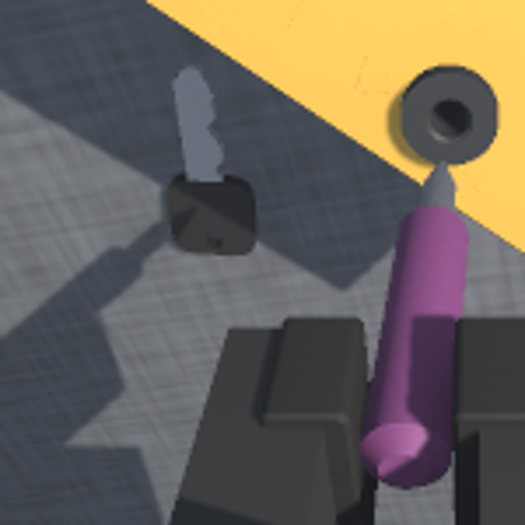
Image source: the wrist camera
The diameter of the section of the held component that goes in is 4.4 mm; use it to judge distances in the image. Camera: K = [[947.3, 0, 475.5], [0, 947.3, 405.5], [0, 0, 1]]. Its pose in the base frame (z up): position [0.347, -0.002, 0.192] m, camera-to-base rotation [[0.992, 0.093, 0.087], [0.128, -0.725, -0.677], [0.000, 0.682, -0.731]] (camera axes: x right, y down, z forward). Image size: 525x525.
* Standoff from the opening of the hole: 7.9 mm

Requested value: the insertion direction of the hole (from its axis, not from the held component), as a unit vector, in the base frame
[0.00, 0.00, -1.00]

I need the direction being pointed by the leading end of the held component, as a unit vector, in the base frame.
[0.04, -0.01, -1.00]

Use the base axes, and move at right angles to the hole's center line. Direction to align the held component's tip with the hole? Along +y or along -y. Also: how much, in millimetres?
+y, 2.3 mm
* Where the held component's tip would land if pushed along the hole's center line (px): (444, 135)
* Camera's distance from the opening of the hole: 13.9 cm
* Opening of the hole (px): (449, 121)

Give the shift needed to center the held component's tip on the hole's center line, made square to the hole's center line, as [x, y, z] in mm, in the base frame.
[0.5, 2.3, 0.0]

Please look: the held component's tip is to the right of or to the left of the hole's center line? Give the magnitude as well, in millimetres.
Left, 0.7 mm

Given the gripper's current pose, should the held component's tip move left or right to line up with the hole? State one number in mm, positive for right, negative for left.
0.7

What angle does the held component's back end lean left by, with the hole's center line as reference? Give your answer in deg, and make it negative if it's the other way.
2.1

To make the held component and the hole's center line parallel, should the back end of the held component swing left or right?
Right

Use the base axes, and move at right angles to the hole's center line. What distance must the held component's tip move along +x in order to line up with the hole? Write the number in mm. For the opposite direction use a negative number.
0.5
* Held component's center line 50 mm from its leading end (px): (411, 412)
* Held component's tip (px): (442, 163)

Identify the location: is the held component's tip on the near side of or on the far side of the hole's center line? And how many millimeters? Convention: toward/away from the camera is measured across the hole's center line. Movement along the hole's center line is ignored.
Far side, 2.2 mm

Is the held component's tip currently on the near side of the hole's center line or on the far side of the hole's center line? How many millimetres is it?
Far side, 2.2 mm
